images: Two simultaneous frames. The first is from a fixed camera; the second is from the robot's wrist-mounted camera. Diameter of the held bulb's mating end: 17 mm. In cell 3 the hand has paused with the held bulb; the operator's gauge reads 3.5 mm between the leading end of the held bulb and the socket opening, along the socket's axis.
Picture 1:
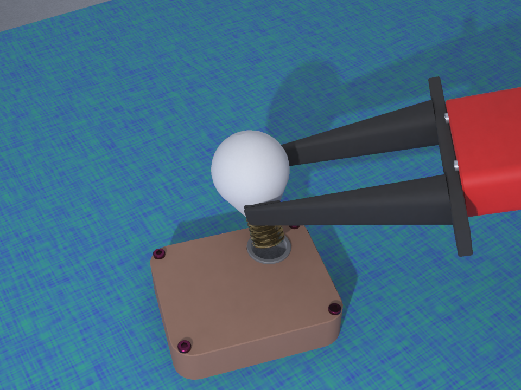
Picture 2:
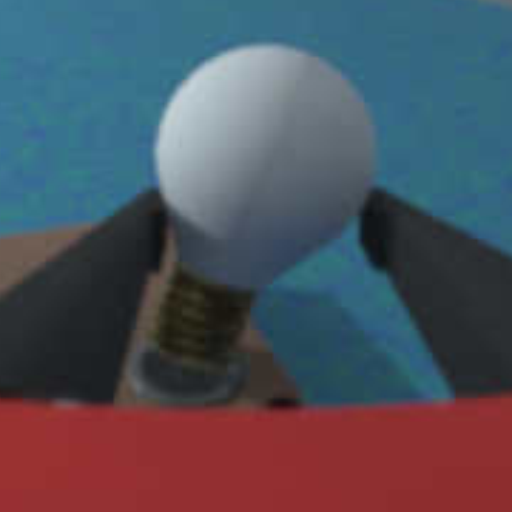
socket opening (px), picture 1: [268, 245]
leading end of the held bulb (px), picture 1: [268, 241]
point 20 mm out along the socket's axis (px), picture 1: [269, 217]
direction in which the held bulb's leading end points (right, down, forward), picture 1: [0.23, 0.91, 0.35]
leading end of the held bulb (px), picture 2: [187, 349]
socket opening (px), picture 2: [188, 364]
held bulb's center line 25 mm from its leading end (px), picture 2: [237, 227]
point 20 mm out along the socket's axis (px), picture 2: [186, 275]
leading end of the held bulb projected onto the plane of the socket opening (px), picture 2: [187, 364]
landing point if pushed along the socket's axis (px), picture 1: [268, 246]
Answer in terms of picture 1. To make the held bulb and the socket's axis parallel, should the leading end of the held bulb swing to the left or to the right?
left
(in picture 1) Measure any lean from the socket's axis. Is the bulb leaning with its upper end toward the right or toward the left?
Its upper end is leaning toward the left.
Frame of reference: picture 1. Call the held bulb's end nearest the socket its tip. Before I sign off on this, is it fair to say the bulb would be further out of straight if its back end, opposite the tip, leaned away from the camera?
Yes
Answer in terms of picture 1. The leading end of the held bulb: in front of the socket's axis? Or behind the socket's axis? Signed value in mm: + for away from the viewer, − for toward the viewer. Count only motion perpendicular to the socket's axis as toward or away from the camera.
0
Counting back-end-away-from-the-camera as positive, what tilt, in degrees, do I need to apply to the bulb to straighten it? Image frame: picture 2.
-15 degrees
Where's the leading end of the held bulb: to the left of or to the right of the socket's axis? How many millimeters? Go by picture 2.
0 mm
